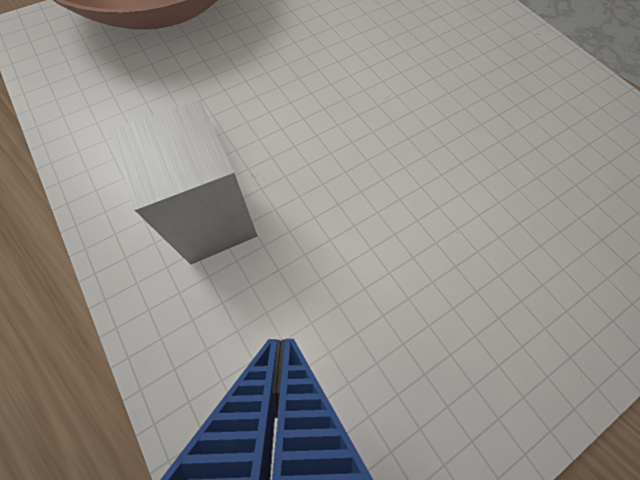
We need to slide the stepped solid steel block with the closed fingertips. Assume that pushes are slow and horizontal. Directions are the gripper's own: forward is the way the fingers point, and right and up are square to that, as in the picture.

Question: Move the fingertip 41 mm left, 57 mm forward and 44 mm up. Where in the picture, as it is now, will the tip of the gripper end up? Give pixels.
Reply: [190, 178]

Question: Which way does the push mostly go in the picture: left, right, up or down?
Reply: up

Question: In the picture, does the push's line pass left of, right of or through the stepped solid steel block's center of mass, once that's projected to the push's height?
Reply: Through it

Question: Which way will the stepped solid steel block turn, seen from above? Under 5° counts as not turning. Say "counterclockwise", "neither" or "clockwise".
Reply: neither
